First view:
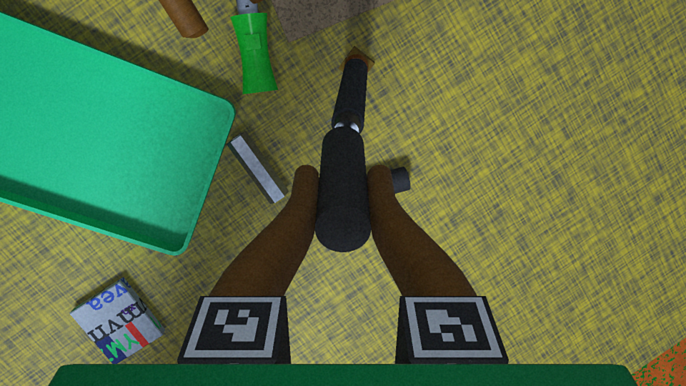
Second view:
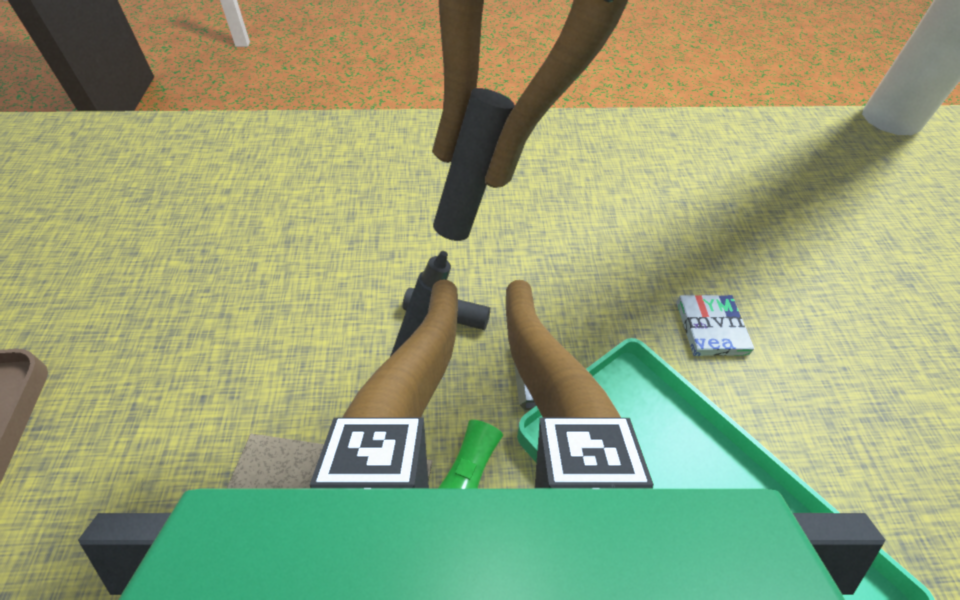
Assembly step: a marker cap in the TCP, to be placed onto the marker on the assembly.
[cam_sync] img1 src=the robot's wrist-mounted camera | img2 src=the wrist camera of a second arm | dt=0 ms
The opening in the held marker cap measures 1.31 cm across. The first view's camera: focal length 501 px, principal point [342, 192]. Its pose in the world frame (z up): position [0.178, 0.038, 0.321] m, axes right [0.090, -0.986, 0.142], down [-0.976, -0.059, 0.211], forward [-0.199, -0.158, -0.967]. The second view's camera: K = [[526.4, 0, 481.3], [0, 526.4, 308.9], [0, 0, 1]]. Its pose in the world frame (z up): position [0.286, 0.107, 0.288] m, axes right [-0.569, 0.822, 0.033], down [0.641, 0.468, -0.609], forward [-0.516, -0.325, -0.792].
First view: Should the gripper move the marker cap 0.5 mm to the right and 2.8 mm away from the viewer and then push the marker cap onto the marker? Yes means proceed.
No. Tilt the marker cap's tail end 3.8° to the left, pivoting on its leading end. Then make that move, and slide it straight on.
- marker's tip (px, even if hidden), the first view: [345, 138]
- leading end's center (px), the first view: [343, 145]
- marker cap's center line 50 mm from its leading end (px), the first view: [343, 216]
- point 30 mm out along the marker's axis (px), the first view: [340, 169]
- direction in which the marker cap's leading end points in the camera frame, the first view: [0.00, -0.50, 0.87]
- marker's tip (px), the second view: [444, 253]
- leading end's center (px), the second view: [451, 230]
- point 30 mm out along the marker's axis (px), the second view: [465, 198]
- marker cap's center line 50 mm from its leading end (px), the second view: [487, 116]
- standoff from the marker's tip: 14.8 mm
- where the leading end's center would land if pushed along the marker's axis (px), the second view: [441, 256]
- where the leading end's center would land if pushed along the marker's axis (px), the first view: [345, 131]
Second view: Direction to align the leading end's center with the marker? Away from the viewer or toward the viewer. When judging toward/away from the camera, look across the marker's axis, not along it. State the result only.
away
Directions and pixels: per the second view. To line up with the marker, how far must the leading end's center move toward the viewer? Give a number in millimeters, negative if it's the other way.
-2.7
